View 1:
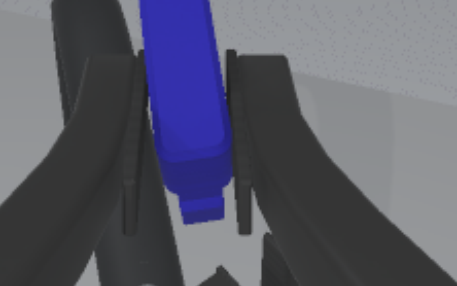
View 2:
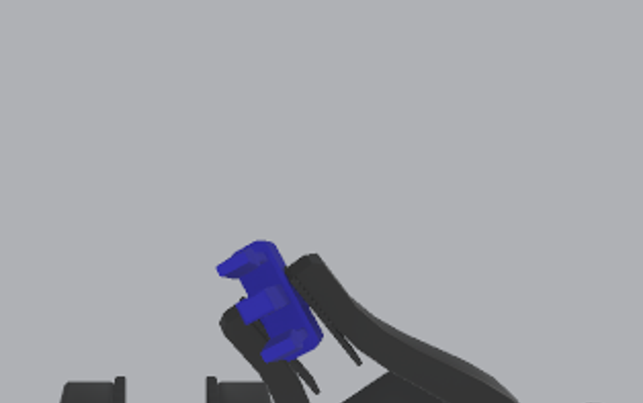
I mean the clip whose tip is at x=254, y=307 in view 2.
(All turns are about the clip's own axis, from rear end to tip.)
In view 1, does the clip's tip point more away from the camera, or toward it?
away

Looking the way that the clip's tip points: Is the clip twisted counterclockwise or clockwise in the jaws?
counterclockwise

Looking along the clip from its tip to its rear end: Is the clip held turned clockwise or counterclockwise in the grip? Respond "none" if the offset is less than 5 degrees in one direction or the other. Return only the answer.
clockwise

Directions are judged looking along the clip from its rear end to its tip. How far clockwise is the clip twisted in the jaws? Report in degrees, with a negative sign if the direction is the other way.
-7.6
